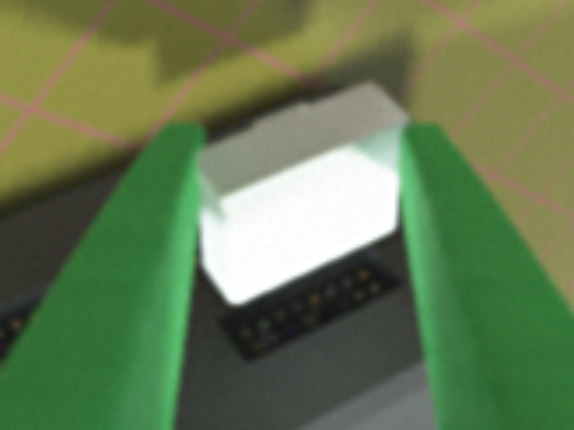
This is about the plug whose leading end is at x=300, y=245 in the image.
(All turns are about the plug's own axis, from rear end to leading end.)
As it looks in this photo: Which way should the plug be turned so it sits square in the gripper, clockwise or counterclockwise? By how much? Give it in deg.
clockwise, 32 degrees
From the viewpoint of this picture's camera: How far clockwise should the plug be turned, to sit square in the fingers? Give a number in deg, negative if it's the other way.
32
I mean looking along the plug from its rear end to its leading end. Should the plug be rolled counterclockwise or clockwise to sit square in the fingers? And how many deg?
clockwise, 32 degrees
